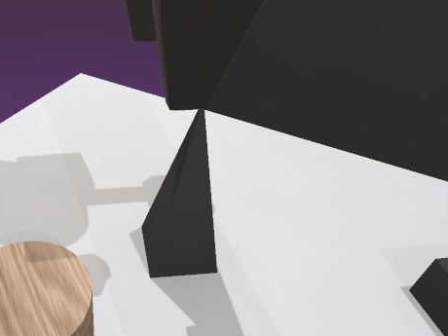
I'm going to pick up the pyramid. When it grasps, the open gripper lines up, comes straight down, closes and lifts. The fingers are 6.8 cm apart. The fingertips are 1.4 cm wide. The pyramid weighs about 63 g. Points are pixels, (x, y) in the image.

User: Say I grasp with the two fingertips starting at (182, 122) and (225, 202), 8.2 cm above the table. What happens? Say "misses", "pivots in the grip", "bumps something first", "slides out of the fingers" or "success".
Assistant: success
